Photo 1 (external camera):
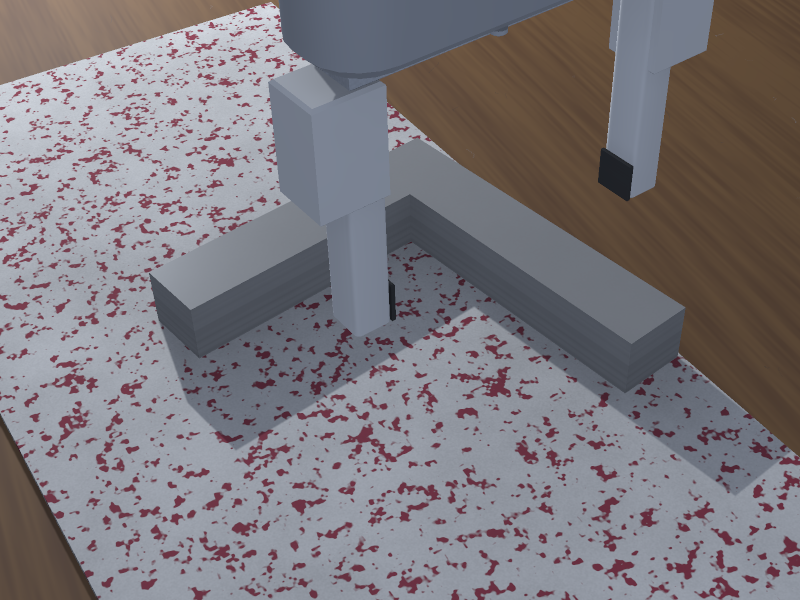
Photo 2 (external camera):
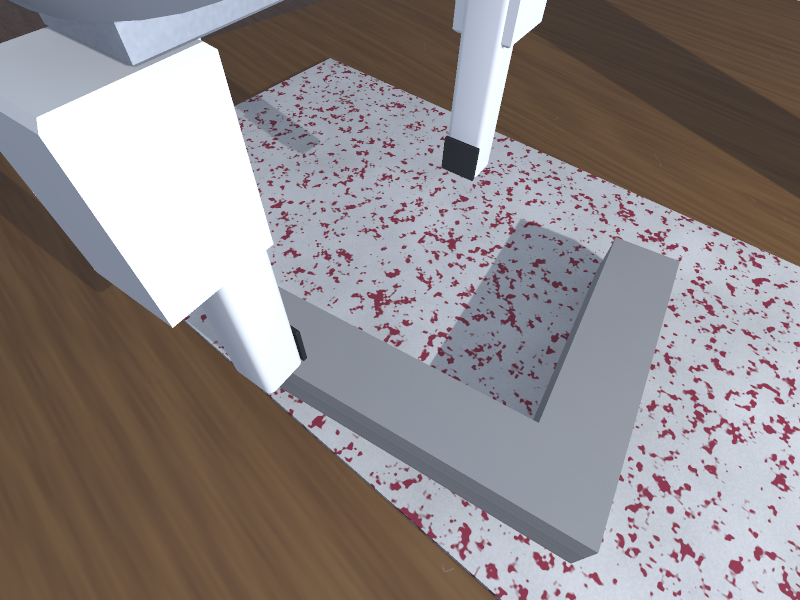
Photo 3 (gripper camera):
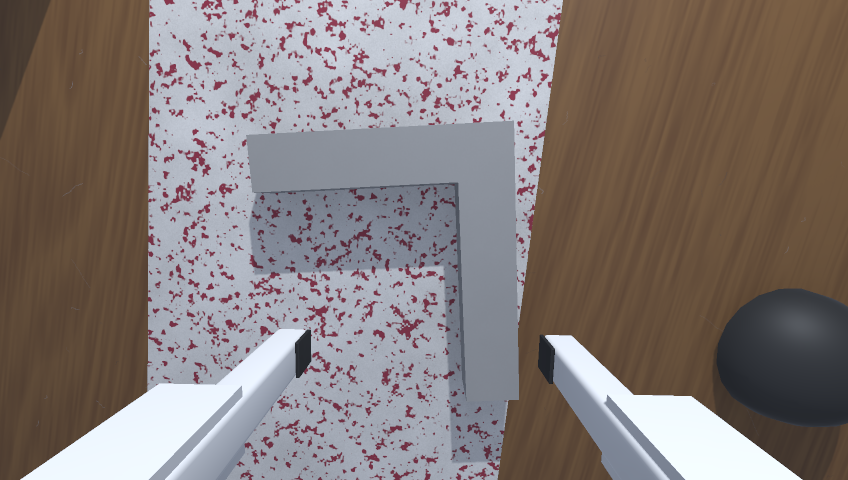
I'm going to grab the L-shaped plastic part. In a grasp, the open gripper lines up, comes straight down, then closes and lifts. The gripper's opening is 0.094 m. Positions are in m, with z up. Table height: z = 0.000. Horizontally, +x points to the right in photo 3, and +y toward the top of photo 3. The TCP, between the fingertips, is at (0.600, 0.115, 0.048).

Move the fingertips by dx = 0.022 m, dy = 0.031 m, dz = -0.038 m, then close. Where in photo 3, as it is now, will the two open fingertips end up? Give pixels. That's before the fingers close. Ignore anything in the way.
(375, 256) and (559, 260)

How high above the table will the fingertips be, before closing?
0.010 m

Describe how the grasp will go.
It's held firmly, and lifts cleanly.
